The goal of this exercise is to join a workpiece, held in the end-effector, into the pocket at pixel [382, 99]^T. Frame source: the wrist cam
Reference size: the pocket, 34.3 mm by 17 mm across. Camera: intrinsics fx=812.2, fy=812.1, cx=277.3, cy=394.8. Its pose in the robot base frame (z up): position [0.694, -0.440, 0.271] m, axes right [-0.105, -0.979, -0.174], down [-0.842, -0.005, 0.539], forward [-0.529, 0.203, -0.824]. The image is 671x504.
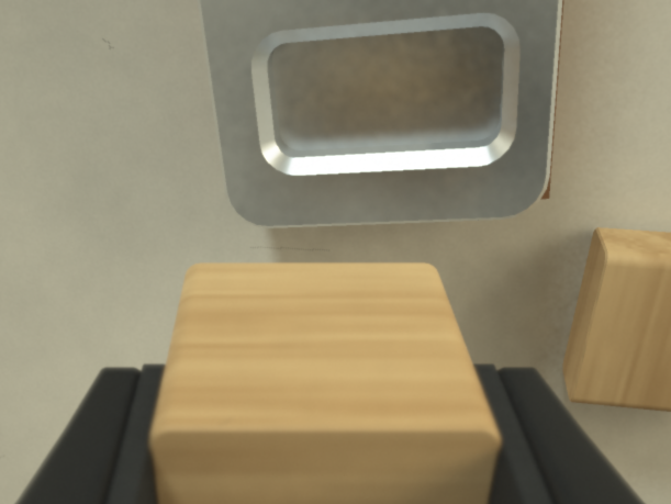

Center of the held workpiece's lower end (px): (310, 313)
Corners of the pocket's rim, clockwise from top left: (262, 47), (506, 26), (501, 151), (274, 163)
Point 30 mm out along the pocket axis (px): (365, 161)
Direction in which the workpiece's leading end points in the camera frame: [0.00, -0.56, 0.83]

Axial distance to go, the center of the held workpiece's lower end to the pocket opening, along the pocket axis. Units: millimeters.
Can't tell exactly from nearly end-on: probably 26 to 40 mm. A look from the side would help.
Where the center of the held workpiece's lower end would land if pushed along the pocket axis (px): (338, 225)
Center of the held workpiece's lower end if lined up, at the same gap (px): (364, 164)
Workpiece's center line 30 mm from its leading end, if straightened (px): (268, 451)

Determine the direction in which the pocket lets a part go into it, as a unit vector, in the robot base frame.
[0.00, 0.00, -1.00]

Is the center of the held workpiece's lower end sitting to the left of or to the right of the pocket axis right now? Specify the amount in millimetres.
Left, 1 mm

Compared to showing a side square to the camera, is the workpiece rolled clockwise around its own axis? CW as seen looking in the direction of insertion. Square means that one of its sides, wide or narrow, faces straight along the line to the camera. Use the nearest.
Yes

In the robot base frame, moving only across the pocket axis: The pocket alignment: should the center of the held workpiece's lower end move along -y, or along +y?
-y

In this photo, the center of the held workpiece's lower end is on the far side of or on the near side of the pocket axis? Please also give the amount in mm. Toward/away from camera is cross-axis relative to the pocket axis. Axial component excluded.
Far side, 21 mm

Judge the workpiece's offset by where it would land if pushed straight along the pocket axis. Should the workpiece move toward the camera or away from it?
toward

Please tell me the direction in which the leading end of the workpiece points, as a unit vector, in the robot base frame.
[0.03, 0.17, -0.98]

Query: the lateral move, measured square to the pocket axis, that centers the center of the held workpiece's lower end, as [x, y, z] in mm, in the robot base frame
[19.0, -7.9, 0.0]

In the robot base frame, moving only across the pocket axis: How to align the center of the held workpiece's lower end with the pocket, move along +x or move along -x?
+x

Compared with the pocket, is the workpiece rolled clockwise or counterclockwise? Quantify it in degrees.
Clockwise, 6°

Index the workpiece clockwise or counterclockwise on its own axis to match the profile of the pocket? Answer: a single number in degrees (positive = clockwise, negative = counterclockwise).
-6

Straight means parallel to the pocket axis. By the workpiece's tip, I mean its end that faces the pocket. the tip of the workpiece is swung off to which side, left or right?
left

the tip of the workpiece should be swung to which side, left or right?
right
